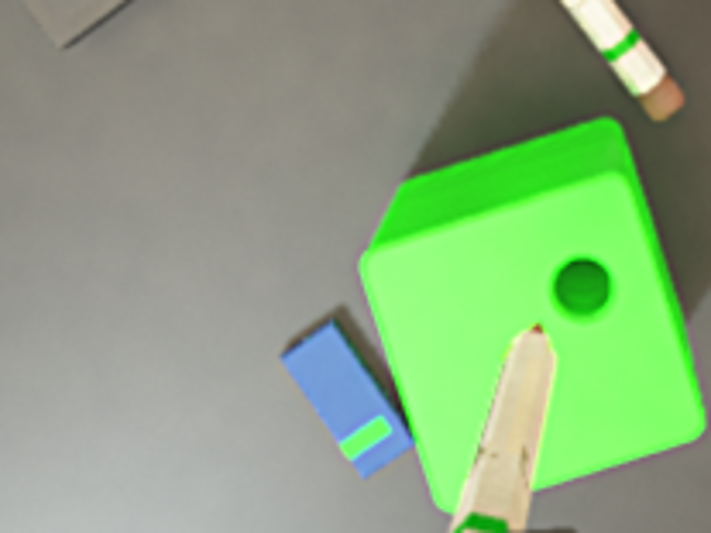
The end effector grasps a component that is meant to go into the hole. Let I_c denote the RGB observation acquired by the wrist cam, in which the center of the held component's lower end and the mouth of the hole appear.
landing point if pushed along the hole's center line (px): [542, 279]
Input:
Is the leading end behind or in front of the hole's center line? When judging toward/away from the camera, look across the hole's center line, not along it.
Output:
in front
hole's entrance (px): [583, 288]
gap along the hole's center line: 20 mm
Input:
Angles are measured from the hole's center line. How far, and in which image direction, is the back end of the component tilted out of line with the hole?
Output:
5° to the left
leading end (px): [539, 322]
